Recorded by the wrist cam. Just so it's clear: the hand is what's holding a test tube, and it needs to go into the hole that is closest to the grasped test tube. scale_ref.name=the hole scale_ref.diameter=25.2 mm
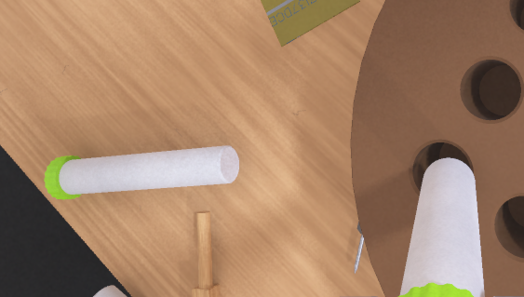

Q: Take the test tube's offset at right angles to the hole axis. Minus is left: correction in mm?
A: -4.6 mm
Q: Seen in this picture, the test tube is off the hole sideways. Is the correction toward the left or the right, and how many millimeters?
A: Toward the left, 4.6 mm
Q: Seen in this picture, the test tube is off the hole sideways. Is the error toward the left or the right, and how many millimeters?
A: Toward the right, 4.6 mm
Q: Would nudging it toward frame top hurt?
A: No
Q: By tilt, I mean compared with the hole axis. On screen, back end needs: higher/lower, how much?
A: Higher, 9°
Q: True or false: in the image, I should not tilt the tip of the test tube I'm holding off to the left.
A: True
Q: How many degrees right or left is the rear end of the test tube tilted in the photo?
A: 10° right.
